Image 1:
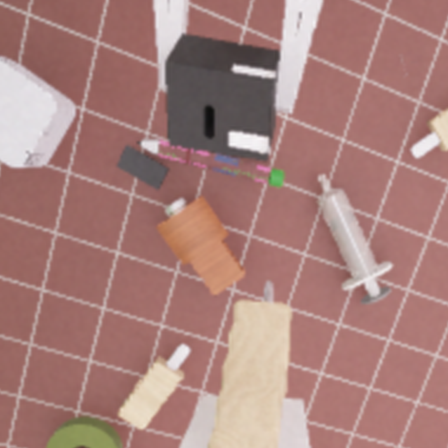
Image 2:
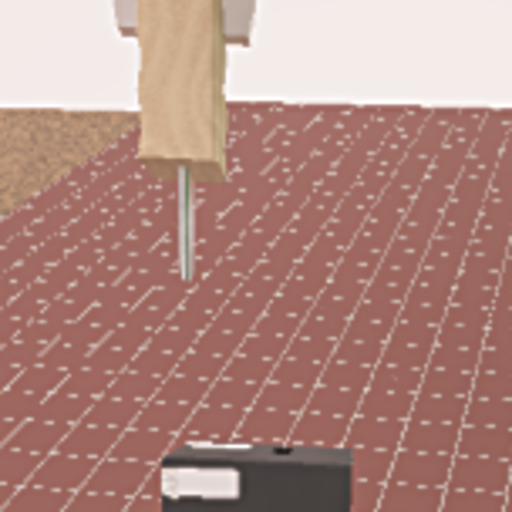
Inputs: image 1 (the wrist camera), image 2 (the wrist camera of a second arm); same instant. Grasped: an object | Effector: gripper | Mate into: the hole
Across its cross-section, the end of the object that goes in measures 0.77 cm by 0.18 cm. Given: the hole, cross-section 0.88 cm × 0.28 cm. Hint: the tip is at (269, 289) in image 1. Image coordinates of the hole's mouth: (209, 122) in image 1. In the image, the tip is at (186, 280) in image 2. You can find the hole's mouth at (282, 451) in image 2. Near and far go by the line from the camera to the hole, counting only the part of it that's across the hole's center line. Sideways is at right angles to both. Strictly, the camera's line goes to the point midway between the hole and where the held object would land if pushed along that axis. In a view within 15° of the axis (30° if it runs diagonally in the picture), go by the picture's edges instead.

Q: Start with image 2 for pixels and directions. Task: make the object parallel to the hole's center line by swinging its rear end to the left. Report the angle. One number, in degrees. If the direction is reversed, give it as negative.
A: -1.0
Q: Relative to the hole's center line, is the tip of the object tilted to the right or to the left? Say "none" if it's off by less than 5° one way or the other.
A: none
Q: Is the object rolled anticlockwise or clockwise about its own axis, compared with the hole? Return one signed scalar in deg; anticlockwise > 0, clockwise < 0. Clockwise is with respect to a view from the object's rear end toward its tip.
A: 3.5
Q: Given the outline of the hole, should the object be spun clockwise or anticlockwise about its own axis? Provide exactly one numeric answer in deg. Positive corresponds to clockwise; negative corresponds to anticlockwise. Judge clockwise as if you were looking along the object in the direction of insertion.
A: 3.5
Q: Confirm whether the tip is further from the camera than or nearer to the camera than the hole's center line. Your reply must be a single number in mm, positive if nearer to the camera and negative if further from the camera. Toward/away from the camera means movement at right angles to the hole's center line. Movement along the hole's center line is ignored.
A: -32.6
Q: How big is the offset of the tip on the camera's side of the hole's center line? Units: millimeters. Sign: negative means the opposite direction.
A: -32.6
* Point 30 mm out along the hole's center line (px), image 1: (186, 179)
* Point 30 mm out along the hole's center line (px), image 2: (288, 246)
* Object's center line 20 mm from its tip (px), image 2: (185, 160)
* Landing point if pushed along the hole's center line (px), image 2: (186, 427)
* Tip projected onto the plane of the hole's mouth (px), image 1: (278, 235)
